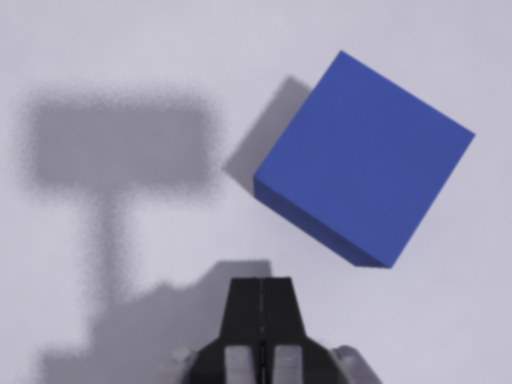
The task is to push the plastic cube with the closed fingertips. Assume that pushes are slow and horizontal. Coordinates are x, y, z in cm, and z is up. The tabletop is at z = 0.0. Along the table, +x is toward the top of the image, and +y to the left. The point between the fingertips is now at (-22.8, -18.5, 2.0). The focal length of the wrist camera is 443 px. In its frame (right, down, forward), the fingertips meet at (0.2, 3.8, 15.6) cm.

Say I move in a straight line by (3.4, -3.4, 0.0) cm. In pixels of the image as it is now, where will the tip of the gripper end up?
(354, 205)

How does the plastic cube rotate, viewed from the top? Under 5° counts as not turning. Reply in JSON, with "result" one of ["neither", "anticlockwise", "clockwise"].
{"result": "anticlockwise"}

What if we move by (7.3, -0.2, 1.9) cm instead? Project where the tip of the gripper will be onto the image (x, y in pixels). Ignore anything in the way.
(267, 81)

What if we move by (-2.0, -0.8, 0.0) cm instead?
(286, 359)

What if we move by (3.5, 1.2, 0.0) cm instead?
(228, 200)

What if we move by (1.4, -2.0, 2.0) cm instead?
(326, 260)
